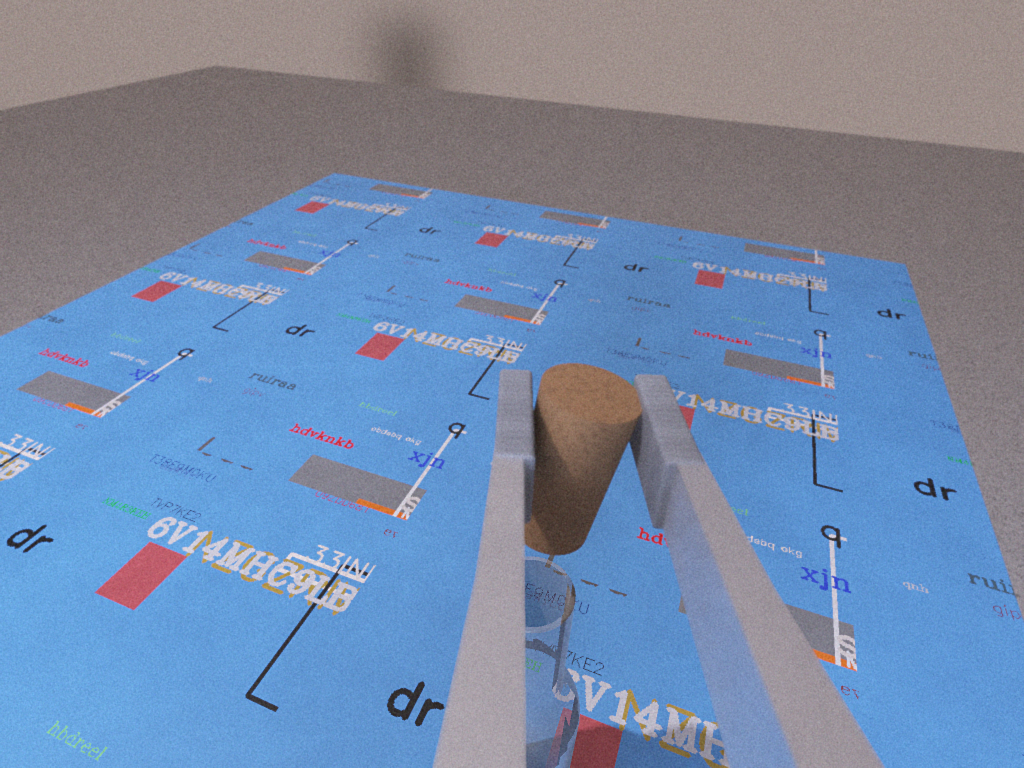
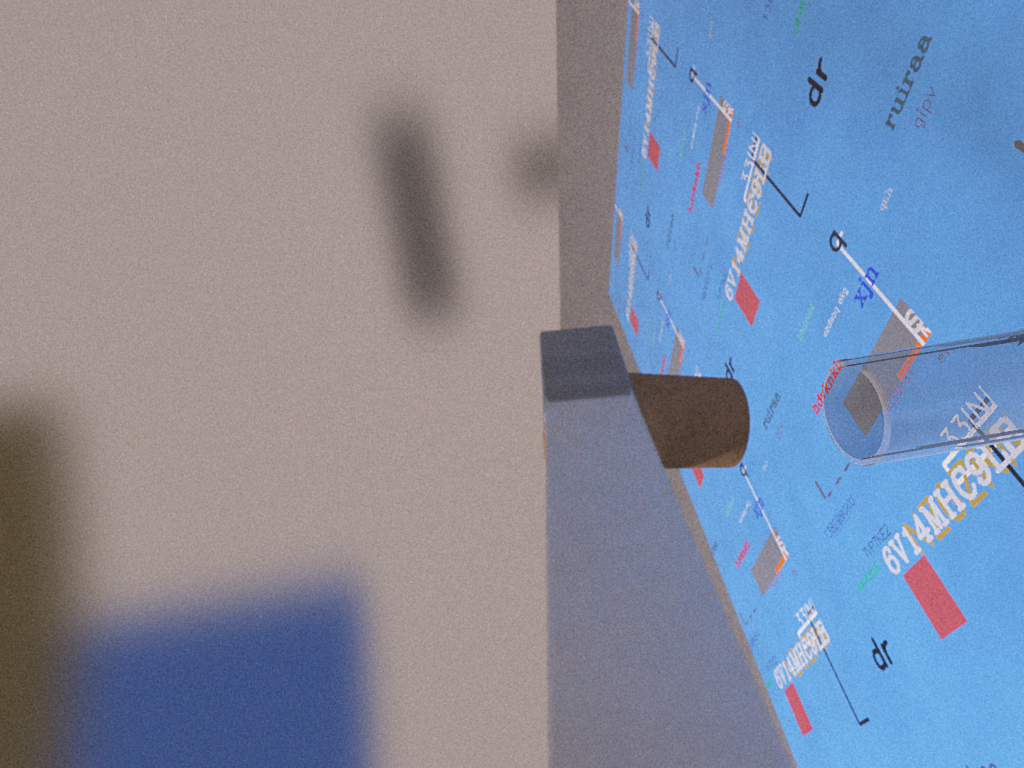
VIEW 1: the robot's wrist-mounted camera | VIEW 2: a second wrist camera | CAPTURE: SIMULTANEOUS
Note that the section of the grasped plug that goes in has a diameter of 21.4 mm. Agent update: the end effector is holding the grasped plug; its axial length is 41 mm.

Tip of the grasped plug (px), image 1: (548, 523)
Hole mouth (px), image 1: (531, 591)
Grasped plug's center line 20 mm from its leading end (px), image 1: (567, 464)
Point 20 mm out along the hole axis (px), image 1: (535, 546)
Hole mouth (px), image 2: (851, 412)
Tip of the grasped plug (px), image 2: (729, 422)
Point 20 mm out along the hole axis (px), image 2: (767, 426)
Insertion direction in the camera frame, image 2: [0.99, -0.16, 0.04]
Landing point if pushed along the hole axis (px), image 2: (853, 402)
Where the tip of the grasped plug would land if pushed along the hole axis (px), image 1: (541, 591)
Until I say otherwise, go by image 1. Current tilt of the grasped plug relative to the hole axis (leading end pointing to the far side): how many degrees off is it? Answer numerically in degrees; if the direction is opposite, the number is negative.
-5
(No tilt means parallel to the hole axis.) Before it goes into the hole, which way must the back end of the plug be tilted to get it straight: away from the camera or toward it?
The back end must be tilted 5° toward the camera.
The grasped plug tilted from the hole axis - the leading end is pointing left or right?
Left
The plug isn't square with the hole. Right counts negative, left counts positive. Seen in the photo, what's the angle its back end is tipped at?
-9°
